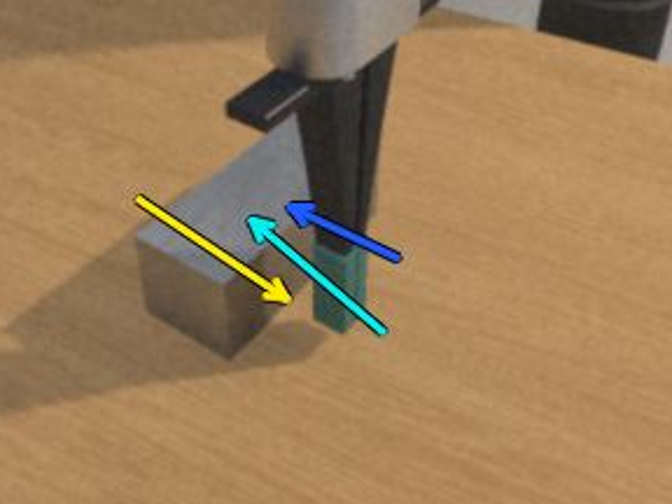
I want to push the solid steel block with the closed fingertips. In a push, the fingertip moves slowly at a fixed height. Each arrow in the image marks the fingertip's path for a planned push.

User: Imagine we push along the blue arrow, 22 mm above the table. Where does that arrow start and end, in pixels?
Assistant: From (397, 258) to (291, 207)

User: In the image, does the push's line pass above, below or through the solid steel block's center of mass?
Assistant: Above it

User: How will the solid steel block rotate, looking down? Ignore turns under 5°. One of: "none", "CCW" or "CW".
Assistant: CCW
